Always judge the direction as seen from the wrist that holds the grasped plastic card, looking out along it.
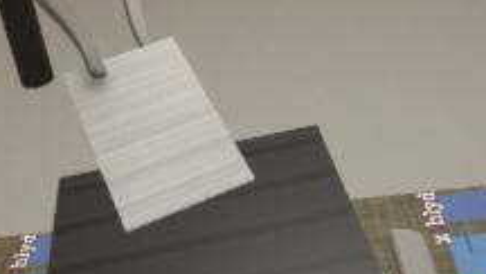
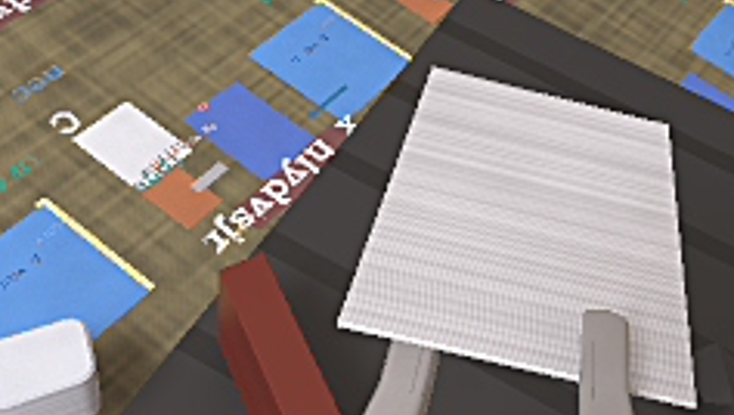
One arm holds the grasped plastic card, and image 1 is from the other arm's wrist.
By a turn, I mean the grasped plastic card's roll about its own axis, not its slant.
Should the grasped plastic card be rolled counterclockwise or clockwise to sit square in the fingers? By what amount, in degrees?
13 degrees counterclockwise
